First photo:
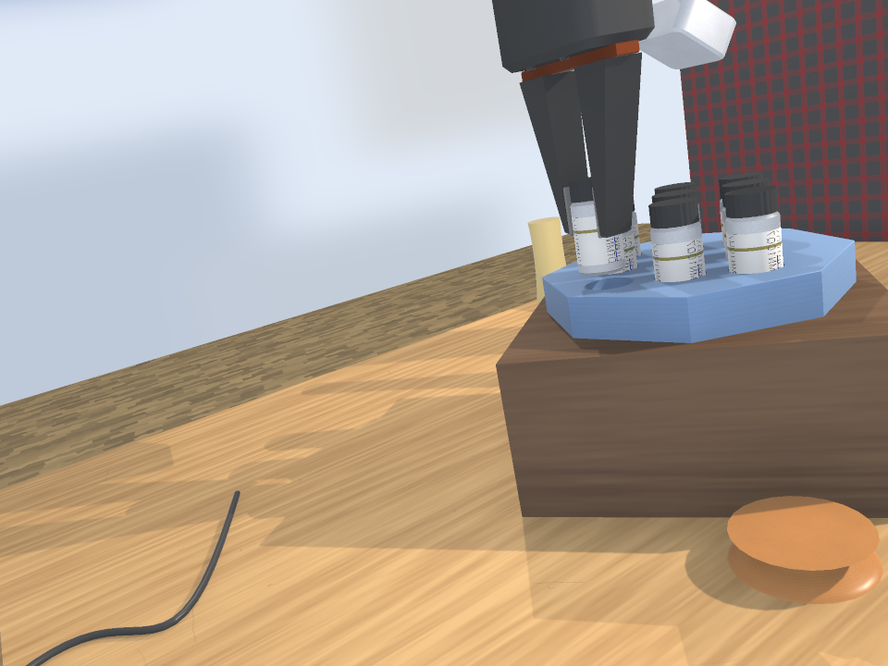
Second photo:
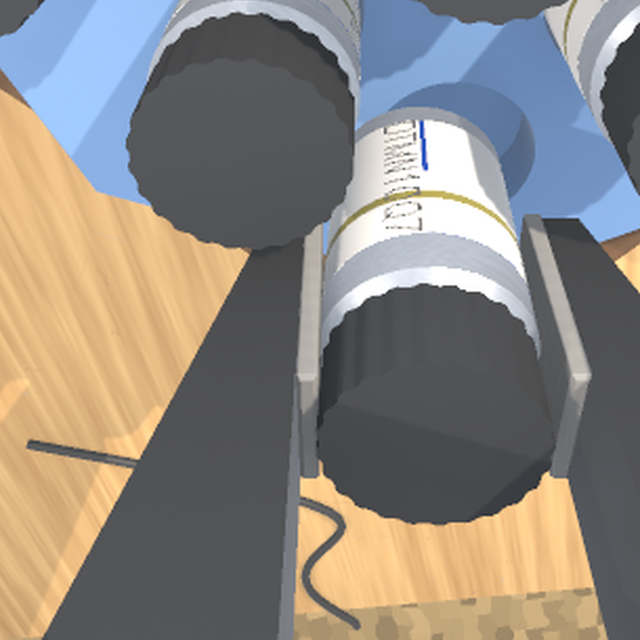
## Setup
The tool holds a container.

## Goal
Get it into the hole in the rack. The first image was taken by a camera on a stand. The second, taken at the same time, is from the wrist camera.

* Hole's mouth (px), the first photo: [609, 283]
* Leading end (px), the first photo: [602, 271]
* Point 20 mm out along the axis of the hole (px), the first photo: [604, 249]
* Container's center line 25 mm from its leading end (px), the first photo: [597, 228]
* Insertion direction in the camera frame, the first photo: [0.18, 0.95, 0.25]
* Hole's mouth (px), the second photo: [451, 155]
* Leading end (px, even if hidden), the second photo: [416, 173]
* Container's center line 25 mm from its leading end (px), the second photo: [423, 272]
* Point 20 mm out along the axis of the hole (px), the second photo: [464, 229]
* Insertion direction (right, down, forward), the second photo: [0.02, -0.52, 0.85]
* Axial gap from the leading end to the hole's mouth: 6.3 mm
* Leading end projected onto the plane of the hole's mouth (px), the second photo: [414, 152]
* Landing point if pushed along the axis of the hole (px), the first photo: [603, 282]
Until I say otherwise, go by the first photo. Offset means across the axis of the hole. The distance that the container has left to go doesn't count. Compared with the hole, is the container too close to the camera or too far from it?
Too far
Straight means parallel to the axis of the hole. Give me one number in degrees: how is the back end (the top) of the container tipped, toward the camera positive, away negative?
-2°
